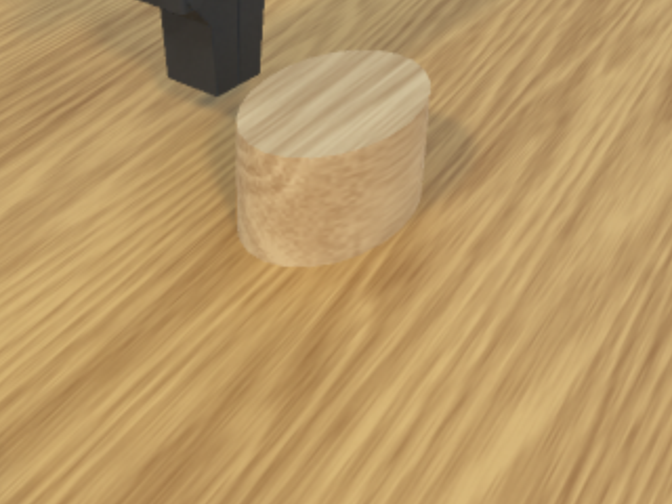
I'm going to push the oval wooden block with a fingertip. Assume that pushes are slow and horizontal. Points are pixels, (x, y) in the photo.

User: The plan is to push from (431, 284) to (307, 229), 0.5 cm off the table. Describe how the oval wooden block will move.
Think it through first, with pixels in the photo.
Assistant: In the photo, it goes mostly left.
The center of mass is at (334, 152). Projected to the push's height, it's at (332, 186).
The push's line passes below the center of mass.
Pushing left, below the center of mass, turns it clockwise.
Answer: It slides, and turns clockwise by about 15° (seen from above).
